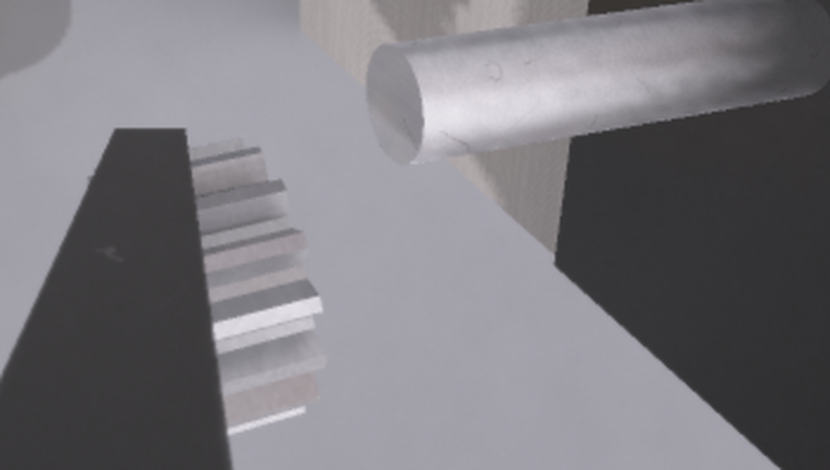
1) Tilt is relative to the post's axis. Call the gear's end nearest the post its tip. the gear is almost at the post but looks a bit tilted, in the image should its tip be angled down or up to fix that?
its tip should be angled down.
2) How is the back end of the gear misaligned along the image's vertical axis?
Tilted down
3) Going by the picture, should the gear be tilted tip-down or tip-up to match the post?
tip-down
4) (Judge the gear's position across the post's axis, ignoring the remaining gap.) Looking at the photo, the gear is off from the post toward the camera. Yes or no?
No
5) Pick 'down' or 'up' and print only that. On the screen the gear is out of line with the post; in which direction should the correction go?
up
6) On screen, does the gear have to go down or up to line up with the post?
Up
